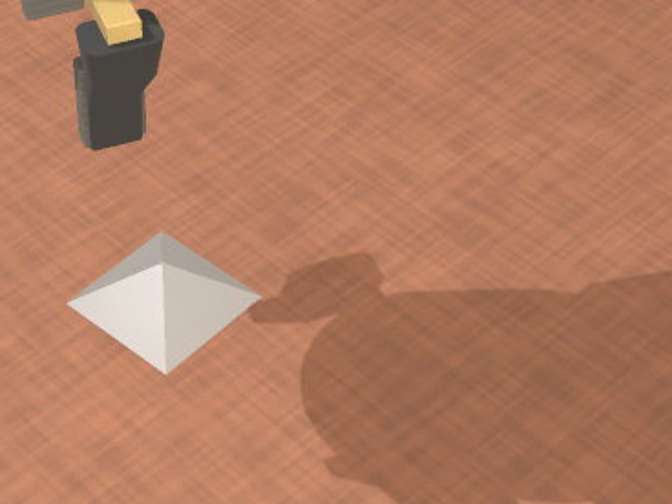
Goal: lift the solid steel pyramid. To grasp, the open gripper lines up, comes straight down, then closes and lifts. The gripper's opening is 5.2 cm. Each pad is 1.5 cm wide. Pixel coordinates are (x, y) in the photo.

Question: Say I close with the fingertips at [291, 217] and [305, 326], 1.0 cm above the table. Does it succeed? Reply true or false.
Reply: false
